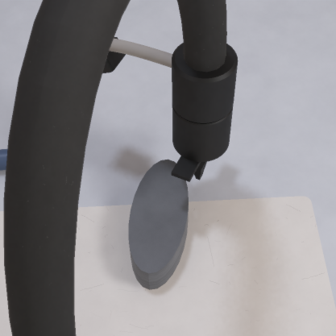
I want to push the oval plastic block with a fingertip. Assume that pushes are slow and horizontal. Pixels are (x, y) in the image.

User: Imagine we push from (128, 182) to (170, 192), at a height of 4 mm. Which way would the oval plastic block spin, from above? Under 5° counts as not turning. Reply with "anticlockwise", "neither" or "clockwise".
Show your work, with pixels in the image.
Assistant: In the image, it goes mostly right.
The center of mass is at (159, 221). Projected to the push's height, it's at (159, 228).
The push's line passes above the center of mass.
Pushing right, above the center of mass, turns it clockwise.
Answer: clockwise
